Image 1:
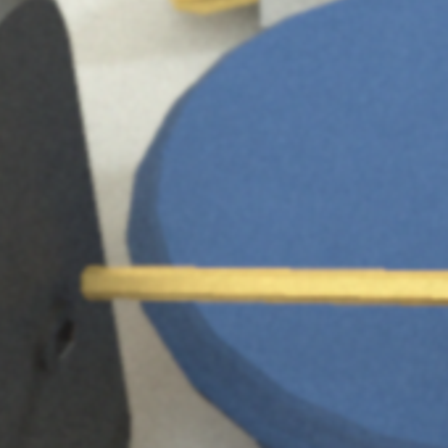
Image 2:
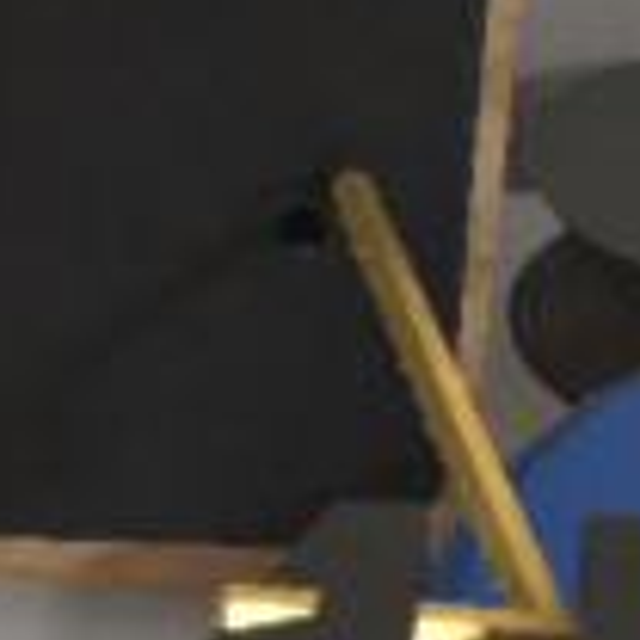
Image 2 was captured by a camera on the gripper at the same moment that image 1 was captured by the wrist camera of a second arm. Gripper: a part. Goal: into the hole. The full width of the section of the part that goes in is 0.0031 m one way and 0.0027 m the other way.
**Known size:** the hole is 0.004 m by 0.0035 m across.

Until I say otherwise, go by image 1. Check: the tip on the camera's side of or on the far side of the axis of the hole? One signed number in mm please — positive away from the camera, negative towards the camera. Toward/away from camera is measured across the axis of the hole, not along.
-1.8
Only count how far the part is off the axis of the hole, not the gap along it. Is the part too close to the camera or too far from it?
Too close
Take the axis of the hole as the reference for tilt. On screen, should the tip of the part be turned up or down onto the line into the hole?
up
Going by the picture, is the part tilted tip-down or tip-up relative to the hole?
tip-down
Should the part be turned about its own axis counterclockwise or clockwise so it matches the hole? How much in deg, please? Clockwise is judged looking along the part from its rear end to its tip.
Unclear from this view: somewhere between 2.0° counterclockwise and 40.0° counterclockwise. I'd look again from closer, or from another side.
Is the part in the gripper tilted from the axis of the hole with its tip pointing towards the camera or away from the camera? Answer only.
Towards
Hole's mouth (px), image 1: (65, 338)
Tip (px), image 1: (85, 282)
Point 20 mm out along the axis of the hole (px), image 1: (254, 398)
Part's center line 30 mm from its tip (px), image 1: (398, 287)
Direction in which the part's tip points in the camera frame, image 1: [-0.97, -0.01, 0.23]
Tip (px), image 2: (350, 186)
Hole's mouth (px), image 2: (301, 230)
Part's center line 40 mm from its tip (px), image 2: (498, 526)
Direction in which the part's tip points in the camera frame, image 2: [-0.28, -0.63, 0.73]
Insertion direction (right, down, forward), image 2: [-0.04, -0.73, 0.69]
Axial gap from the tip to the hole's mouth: 1.1 mm
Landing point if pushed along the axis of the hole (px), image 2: (350, 177)
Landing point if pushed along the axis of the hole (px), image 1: (75, 279)
